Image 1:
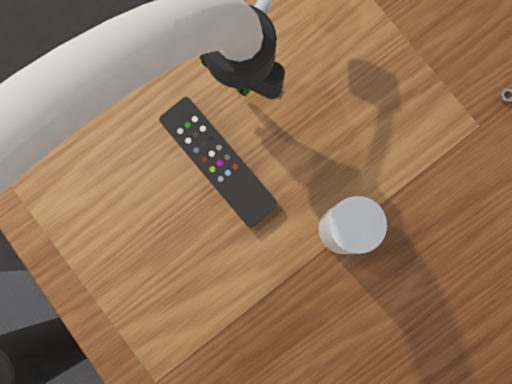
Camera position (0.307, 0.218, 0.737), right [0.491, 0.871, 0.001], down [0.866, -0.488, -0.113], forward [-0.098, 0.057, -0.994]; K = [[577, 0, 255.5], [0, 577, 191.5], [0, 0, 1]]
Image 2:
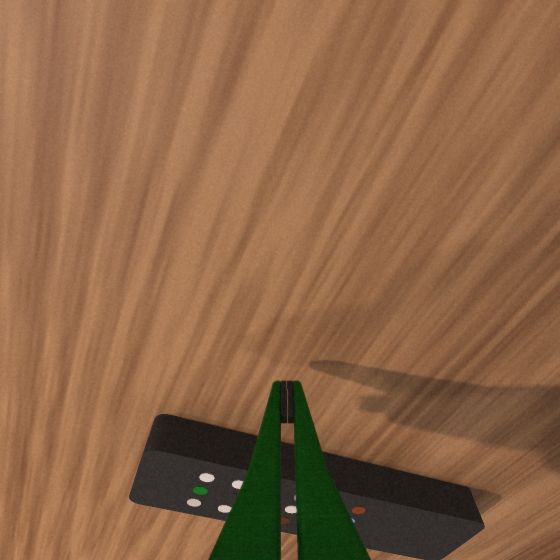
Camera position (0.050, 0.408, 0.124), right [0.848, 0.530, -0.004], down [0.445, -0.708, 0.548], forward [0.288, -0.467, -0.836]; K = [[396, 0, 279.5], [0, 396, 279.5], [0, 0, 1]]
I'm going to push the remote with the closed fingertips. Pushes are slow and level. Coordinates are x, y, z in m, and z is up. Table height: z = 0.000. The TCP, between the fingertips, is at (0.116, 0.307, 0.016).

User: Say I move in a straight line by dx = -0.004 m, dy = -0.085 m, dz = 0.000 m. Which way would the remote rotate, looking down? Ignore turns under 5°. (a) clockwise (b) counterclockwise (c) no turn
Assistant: b

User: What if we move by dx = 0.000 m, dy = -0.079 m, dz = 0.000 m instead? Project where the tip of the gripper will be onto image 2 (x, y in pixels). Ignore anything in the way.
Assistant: (199, 478)
